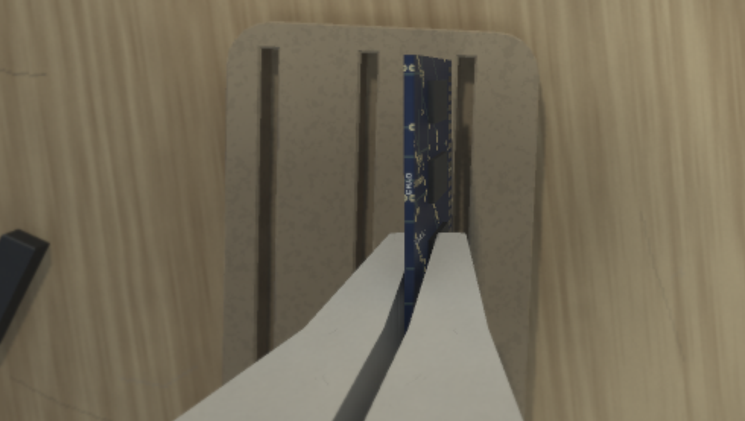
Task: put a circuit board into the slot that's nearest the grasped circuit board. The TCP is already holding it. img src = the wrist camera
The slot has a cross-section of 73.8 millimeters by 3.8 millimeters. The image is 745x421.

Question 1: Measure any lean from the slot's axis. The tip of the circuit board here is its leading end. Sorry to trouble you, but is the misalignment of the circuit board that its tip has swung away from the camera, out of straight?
Yes

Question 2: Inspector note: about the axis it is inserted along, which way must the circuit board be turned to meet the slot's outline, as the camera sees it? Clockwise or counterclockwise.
clockwise

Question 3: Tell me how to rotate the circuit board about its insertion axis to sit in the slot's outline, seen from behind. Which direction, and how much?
Clockwise, 2.5 degrees

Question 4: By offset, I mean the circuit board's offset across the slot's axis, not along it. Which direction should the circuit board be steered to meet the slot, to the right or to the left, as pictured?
It should be steered to the right.

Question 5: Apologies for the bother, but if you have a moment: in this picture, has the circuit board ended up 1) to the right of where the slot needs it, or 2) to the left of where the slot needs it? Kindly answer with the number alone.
2

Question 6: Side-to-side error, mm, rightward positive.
-1.8 mm

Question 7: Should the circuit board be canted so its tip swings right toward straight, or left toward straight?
Left

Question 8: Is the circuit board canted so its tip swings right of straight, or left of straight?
Right
